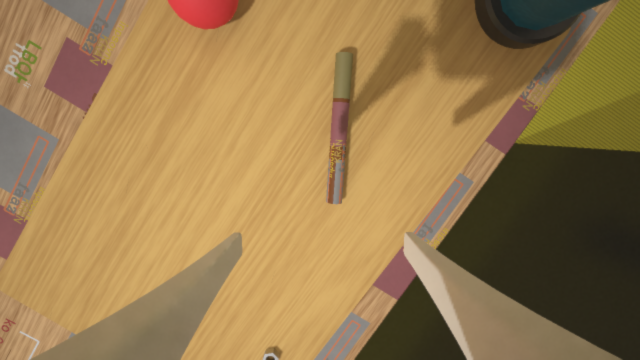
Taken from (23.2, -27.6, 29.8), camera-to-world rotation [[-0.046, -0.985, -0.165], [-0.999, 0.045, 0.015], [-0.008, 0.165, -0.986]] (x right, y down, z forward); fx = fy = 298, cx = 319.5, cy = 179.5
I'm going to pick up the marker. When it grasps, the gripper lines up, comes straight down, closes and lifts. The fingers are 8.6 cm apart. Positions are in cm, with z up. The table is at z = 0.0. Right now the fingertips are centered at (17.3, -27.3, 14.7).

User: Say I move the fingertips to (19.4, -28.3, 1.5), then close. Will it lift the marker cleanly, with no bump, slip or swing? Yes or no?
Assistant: No
